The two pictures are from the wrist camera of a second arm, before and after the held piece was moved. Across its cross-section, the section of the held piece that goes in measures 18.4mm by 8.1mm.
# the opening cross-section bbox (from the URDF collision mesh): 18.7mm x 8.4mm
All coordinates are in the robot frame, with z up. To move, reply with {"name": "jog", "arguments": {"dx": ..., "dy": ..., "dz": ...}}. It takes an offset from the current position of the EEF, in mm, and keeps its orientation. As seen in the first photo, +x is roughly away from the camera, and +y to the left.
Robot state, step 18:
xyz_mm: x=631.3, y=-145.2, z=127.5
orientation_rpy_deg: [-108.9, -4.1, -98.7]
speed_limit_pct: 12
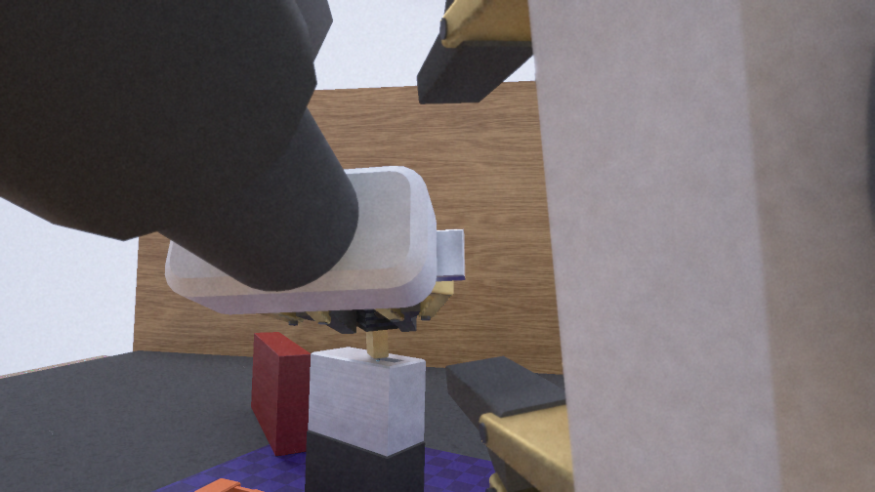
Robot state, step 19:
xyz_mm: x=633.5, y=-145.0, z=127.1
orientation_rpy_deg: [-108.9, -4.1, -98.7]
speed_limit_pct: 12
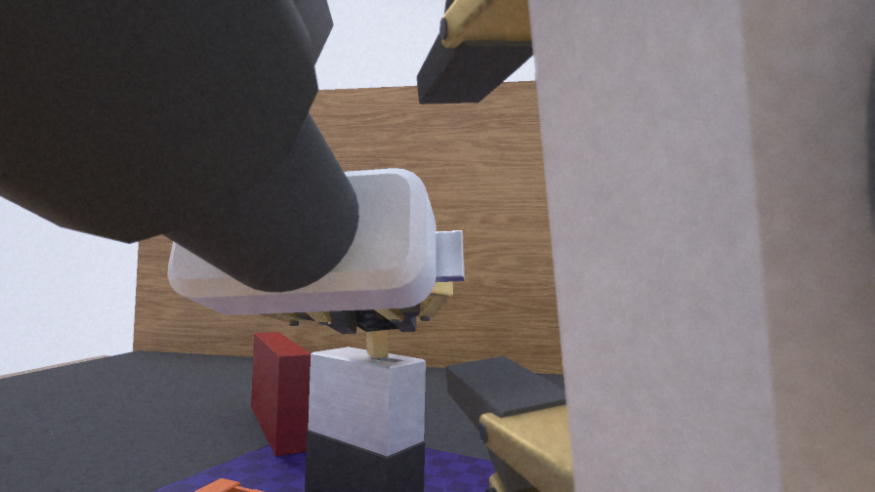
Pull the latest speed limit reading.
12%

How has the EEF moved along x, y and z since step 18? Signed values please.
x=2.2, y=0.2, z=-0.4

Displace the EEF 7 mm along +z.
{"name": "jog", "arguments": {"dx": 0.0, "dy": 0.0, "dz": 7.0}}
